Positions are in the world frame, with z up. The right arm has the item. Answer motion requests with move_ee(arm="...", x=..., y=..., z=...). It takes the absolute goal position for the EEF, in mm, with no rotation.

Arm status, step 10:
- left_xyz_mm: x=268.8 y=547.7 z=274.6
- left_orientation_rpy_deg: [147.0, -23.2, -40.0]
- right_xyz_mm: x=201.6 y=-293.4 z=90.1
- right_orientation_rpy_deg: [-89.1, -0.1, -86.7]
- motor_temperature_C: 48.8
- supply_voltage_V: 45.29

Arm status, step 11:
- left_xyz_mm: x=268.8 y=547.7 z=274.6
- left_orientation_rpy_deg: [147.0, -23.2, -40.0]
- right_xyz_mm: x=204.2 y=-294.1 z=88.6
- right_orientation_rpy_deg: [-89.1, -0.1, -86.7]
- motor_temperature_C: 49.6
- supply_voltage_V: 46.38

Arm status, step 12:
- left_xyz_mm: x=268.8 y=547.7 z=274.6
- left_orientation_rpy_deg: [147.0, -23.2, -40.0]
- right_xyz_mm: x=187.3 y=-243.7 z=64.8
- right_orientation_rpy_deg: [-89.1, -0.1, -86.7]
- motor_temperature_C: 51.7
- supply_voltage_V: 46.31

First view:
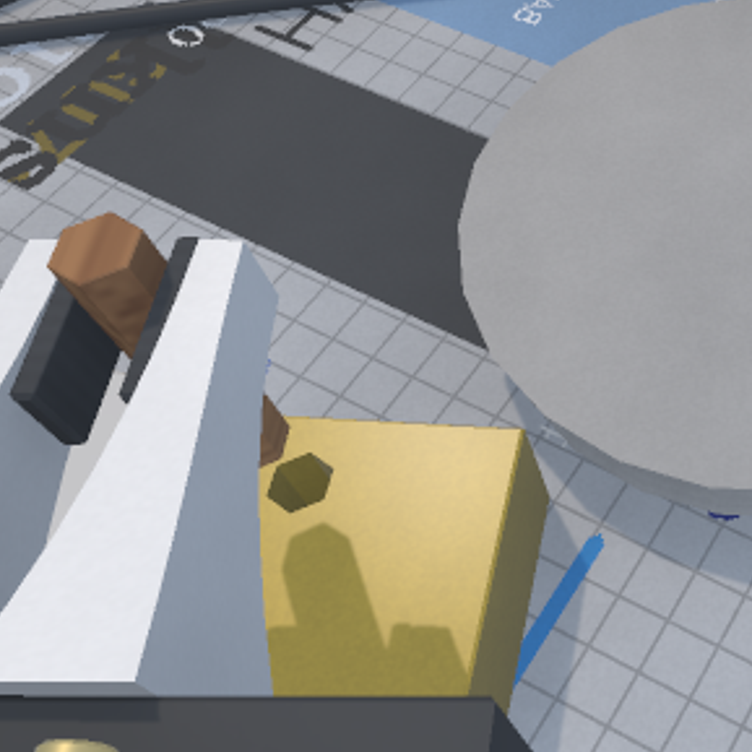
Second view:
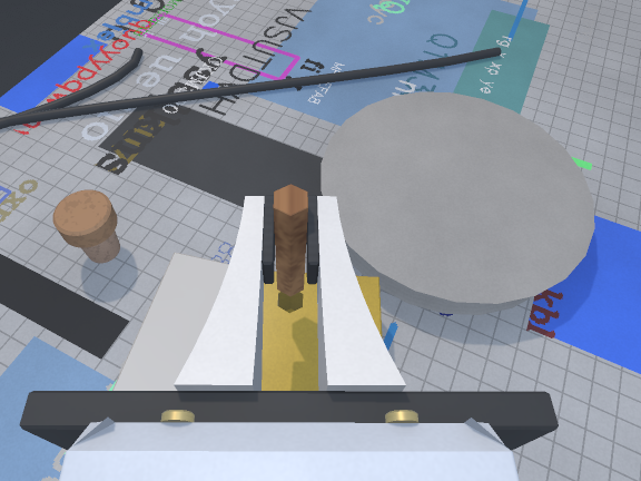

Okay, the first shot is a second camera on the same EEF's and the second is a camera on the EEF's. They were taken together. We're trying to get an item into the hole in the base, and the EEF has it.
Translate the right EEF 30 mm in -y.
move_ee(arm="right", x=187.3, y=-273.7, z=64.8)
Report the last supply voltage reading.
46.31 V
